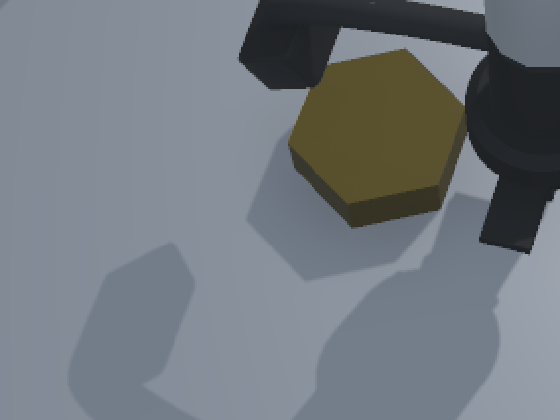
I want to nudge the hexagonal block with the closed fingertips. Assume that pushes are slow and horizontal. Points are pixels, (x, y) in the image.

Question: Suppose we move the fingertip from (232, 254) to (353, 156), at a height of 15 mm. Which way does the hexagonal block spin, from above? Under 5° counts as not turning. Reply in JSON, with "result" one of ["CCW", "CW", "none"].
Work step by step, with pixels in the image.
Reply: In the image, it goes mostly right.
The center of mass is at (379, 138).
The push's line passes through the center of mass.
Pushing right, through the center of mass, slides it with almost no turn.
Answer: {"result": "none"}
